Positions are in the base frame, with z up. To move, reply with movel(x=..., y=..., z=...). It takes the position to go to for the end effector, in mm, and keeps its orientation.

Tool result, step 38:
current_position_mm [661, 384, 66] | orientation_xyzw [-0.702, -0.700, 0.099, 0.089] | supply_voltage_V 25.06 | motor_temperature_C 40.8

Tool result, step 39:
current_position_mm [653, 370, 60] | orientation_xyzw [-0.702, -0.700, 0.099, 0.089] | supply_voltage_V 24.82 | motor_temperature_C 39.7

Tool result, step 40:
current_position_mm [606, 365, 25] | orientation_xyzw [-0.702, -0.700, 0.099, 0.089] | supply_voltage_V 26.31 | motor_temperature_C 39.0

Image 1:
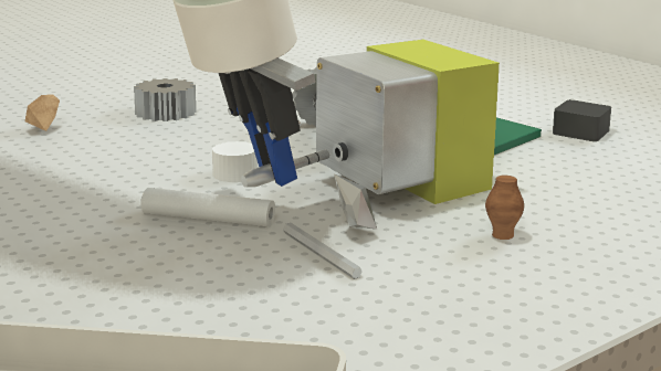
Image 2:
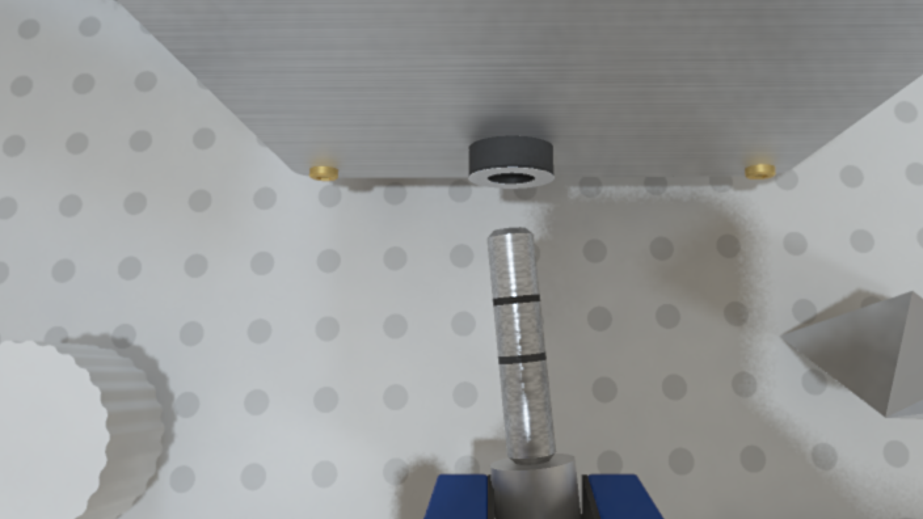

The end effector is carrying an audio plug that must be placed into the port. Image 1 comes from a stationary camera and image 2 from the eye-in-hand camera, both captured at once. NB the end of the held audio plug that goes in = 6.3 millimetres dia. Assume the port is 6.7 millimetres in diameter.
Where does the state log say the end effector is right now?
[606, 365, 25]
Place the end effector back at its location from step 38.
movel(x=661, y=384, z=66)
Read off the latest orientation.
[-0.702, -0.700, 0.099, 0.089]
